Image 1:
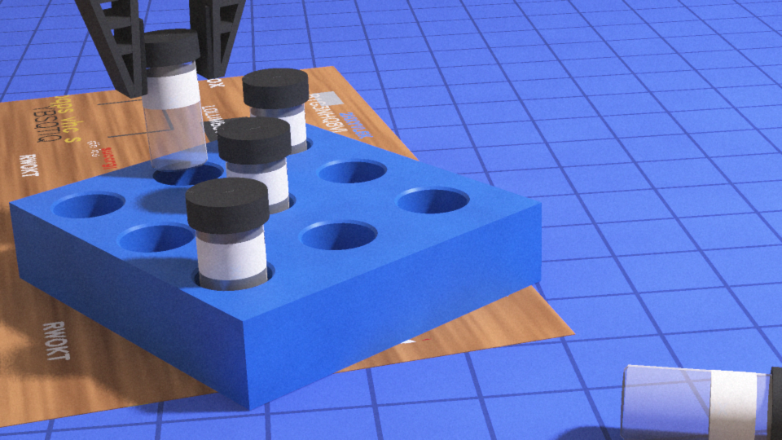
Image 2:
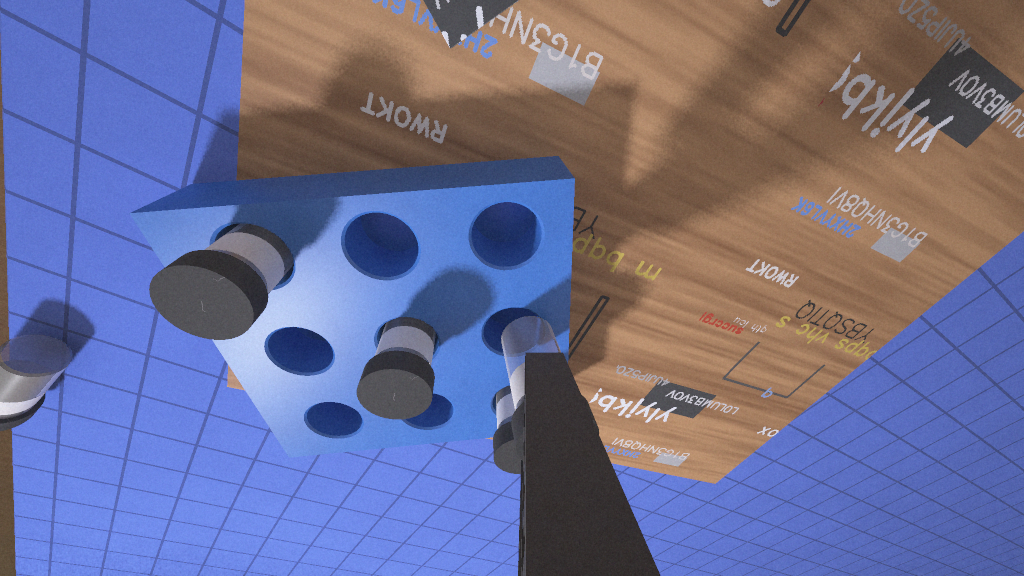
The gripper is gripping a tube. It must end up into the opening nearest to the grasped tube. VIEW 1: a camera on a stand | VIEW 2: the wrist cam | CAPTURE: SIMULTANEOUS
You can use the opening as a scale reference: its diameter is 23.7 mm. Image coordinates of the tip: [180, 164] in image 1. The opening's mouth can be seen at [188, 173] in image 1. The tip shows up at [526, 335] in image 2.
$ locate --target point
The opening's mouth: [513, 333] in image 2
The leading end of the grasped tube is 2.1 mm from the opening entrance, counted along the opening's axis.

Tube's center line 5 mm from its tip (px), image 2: [529, 343]
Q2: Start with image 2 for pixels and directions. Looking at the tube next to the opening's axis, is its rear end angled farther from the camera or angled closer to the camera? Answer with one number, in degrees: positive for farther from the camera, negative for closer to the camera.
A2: 1
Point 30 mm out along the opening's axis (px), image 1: [181, 93]
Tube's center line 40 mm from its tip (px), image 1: [165, 55]
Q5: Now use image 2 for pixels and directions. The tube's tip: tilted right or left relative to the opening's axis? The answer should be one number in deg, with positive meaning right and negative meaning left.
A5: -5
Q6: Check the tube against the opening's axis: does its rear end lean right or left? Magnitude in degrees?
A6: Right, 5°
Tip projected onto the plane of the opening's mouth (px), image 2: [526, 331]
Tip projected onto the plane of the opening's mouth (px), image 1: [180, 169]
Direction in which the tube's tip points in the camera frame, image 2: [-0.16, -0.54, 0.83]
